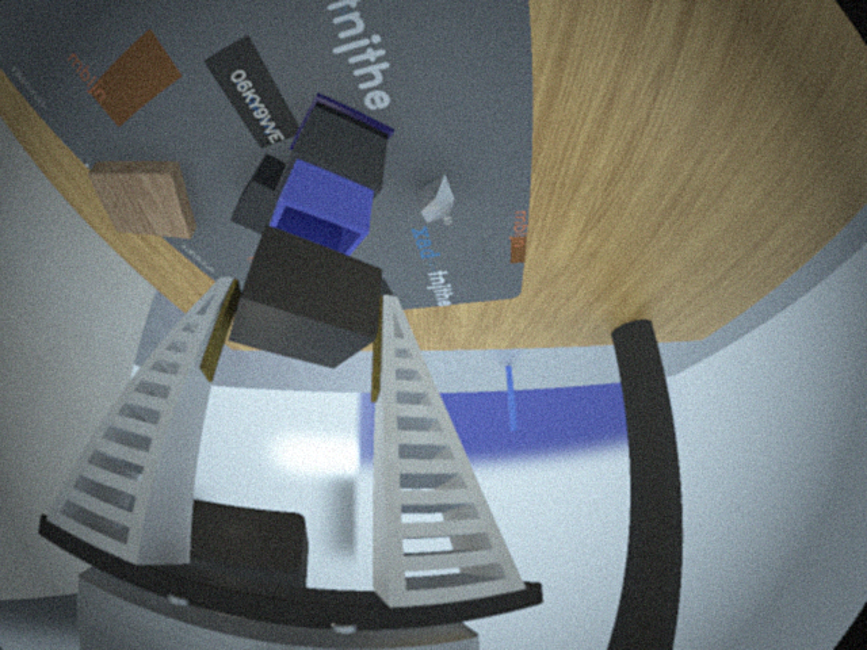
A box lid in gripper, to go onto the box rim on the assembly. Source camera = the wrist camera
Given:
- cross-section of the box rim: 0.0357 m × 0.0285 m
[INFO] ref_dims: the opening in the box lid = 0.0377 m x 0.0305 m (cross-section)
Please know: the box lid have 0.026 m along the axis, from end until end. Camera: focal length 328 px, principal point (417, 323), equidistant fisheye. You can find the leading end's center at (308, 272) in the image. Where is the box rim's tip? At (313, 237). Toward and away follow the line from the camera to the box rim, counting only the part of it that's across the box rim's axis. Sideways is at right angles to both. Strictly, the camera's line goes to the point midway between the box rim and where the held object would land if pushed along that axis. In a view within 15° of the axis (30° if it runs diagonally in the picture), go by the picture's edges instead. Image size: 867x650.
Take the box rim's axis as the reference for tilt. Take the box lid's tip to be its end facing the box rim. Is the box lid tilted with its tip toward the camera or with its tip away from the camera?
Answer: It's tilted 2° with its tip away from the camera.
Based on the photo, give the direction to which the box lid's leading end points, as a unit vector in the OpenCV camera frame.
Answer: [0.00, -0.89, 0.46]
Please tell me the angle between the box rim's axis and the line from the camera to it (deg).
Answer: 52°
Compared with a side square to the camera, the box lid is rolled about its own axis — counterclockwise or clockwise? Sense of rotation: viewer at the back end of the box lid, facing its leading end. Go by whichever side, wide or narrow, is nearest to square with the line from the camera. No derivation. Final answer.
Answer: clockwise
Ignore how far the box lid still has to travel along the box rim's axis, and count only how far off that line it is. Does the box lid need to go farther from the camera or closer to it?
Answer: Farther from the camera, by 6.9 mm.
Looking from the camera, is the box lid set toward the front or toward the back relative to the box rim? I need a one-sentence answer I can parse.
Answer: It is set toward the front.
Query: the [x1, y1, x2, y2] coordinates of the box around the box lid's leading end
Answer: [245, 223, 382, 309]
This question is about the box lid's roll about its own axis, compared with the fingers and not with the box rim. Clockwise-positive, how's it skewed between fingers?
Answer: +22°
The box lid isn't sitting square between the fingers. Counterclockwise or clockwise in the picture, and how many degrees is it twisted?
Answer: Clockwise, 22°
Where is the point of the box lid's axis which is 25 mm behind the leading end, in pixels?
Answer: (295, 337)
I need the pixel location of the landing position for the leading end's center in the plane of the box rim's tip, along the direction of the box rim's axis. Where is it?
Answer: (318, 227)
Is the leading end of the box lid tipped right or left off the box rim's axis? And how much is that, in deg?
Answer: right, 1°
